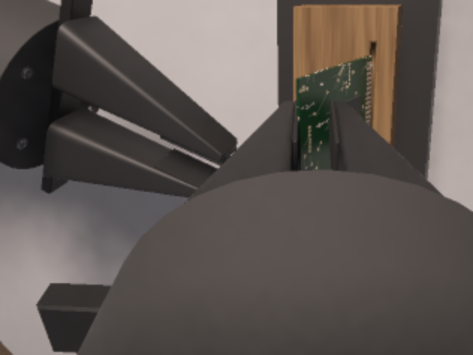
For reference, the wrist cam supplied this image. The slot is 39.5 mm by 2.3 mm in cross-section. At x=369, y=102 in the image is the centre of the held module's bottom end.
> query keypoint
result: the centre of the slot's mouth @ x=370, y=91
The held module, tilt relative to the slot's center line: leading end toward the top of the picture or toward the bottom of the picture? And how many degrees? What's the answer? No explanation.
up, 2 degrees
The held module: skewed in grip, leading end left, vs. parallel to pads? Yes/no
no
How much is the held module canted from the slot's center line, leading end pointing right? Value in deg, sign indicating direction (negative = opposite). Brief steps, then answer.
Leading end at x=369, y=102
30 mm back along its center line: x=327, y=122
If it were straight, that would be at x=353, y=123
The difference has a component of 27.3 px left
At about 2.82 px/mm, that's 27.3 / 2.82 = 9.7 mm
Its tail end leans asin(9.7 / 30) = 19° that way, so its leading end points right
Answer: +19
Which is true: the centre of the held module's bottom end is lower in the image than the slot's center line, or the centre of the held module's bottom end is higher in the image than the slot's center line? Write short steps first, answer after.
Leading end at x=369, y=102, slot at x=370, y=91
Gap along the axis ≈ 1.0 mm
Pushed straight in, it lands at x=369, y=101
Its miss has a component of 10.4 px toward the bottom of the picture
Scale that way ≈ 2.38 px/mm
Offset = 10.4 / 2.38 = 4.4 mm
Answer: lower
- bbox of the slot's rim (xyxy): [366, 42, 376, 137]
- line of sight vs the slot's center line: 16 degrees
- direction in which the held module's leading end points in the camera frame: [0.66, -0.24, 0.71]
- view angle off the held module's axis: 33 degrees
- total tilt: 19 degrees
